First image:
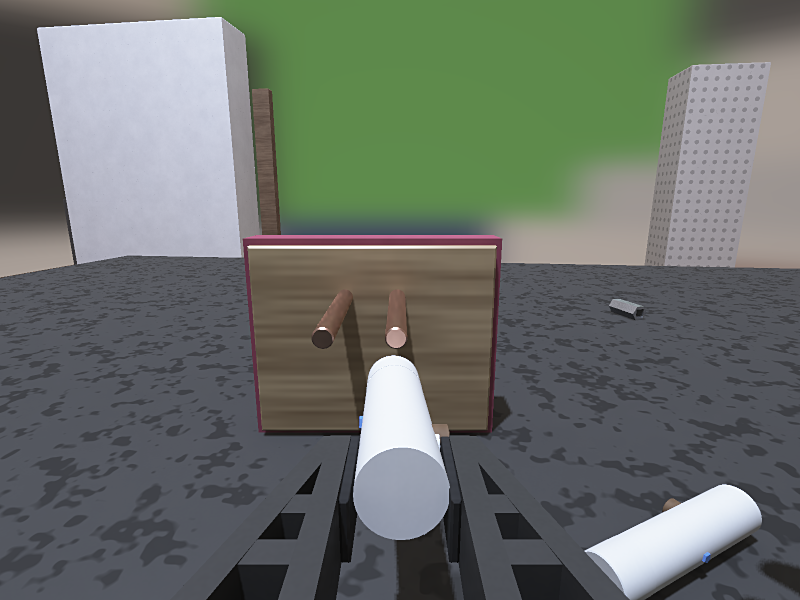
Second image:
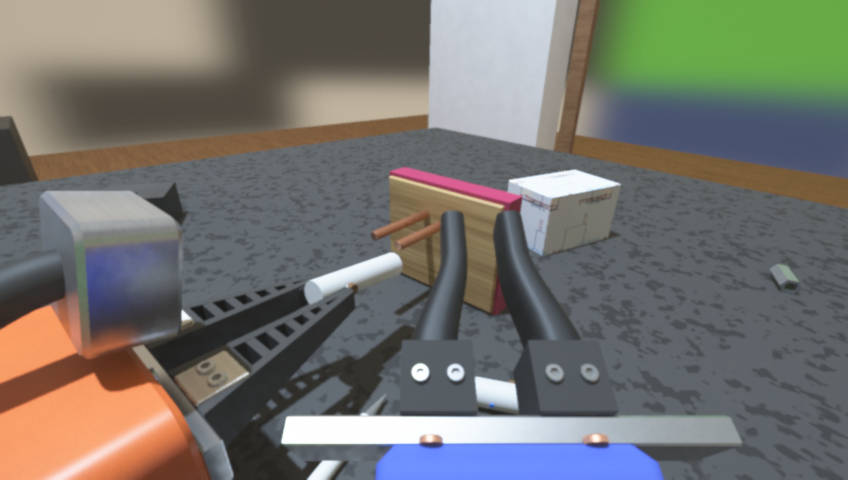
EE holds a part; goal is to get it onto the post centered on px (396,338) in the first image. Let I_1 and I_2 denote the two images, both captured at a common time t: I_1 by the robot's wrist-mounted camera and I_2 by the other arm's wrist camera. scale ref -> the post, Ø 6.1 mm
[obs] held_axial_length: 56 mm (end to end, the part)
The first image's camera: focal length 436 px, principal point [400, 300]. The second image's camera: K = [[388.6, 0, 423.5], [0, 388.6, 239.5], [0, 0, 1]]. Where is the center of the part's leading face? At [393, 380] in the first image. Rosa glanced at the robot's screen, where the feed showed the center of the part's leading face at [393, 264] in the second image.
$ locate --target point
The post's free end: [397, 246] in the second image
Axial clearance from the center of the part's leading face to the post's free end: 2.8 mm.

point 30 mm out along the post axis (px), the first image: [394, 385]
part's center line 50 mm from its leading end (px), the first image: [400, 471]
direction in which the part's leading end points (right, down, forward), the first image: [-0.04, -0.10, 0.99]
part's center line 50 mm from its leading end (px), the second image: [324, 290]
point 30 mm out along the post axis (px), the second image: [357, 265]
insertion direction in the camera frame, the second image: [0.64, -0.32, 0.70]
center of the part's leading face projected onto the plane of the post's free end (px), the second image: [397, 262]
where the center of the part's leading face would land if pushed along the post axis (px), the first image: [393, 376]
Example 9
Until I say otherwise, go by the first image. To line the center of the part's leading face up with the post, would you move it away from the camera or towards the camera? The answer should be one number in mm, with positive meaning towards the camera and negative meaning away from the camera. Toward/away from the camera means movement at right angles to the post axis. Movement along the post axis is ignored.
11
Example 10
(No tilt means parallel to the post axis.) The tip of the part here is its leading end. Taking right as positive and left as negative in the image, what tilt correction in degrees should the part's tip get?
2°
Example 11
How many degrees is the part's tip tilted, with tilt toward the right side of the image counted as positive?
-2°
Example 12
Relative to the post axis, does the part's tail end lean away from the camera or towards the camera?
towards
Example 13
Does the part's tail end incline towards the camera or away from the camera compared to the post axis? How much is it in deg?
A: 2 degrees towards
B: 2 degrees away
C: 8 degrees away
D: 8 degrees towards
D
